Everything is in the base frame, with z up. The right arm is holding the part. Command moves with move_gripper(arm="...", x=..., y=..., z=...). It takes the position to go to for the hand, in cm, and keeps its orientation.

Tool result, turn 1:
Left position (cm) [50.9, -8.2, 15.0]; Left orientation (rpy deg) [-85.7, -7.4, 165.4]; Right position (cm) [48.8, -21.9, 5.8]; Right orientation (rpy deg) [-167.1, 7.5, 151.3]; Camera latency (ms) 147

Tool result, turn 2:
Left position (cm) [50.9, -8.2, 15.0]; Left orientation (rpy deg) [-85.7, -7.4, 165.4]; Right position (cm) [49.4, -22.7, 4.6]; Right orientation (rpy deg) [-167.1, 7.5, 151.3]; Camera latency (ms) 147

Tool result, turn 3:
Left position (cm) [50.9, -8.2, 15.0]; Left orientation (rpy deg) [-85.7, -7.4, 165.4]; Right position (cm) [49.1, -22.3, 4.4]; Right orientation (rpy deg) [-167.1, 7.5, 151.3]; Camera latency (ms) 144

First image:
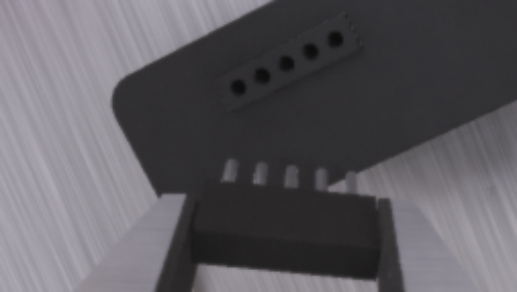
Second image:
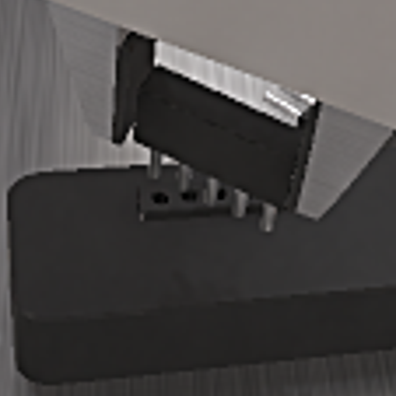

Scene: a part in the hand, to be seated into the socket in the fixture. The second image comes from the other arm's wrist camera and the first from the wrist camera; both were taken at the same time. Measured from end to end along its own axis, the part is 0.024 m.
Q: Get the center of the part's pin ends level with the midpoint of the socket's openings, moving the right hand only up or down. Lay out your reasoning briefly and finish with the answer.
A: Now at [49.1, -22.3, 4.4]
Move by [0.0, 0.0, -1.3]
x: 49.1 + 0.0 = 49.1
y: -22.3 + 0.0 = -22.3
z: 4.4 - 1.3 = 3.1
So: move_gripper(arm="right", x=49.1, y=-22.3, z=3.1)
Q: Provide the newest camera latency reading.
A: 144 ms
